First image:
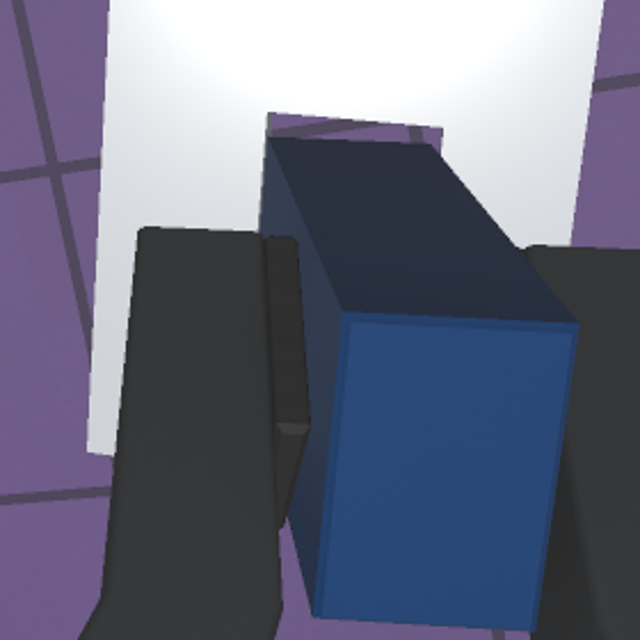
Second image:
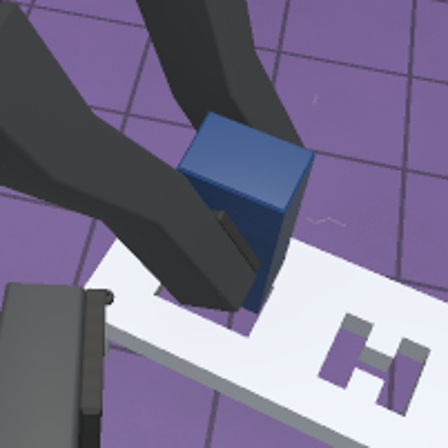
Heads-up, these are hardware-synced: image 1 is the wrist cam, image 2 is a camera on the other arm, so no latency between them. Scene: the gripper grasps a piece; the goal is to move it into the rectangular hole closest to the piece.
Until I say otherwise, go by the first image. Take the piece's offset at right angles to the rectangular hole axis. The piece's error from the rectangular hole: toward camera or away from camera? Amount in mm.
Toward camera, 1.2 mm.

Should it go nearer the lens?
No

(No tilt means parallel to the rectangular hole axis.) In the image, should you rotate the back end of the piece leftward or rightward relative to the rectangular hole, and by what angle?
Leftward, 12°
